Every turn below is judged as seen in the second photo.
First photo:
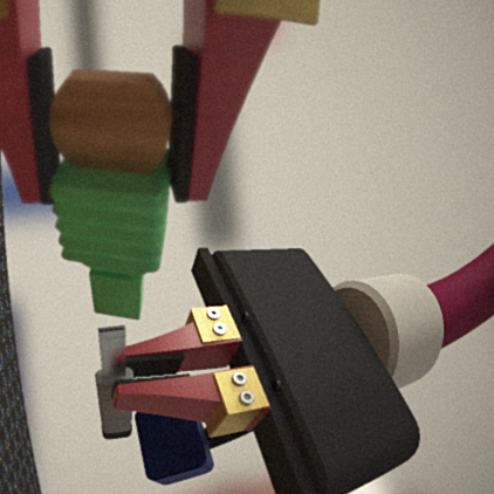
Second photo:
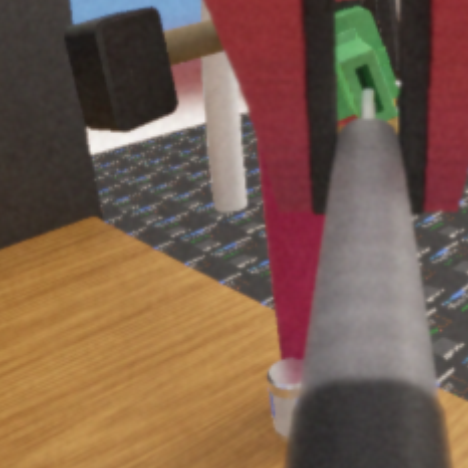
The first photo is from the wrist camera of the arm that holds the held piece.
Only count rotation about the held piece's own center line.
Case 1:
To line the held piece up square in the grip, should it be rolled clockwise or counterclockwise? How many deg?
clockwise, 13°
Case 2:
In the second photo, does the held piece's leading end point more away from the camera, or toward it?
toward
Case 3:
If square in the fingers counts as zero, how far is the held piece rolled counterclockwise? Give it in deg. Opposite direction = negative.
13
